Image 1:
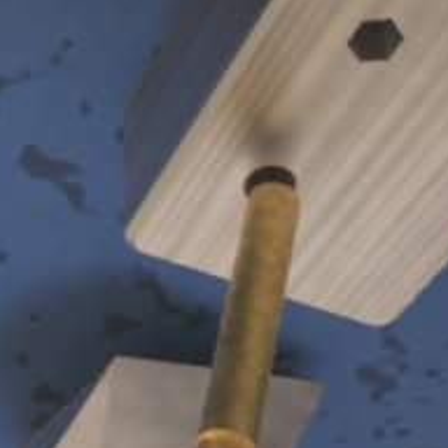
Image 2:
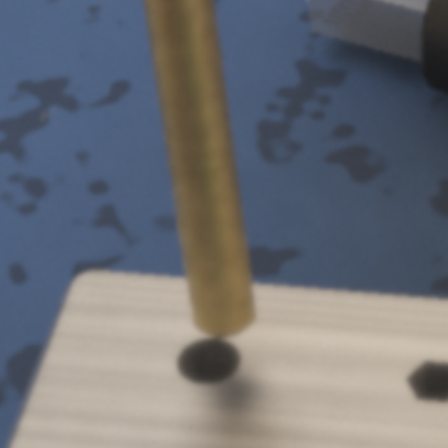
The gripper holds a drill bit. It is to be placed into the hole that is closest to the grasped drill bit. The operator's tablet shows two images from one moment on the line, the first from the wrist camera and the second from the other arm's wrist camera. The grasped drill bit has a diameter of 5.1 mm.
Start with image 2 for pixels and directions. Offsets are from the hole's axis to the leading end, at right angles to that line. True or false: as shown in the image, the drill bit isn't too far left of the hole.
True
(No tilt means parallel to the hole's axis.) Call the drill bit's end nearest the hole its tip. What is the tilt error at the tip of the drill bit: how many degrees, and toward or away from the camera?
12° toward the camera
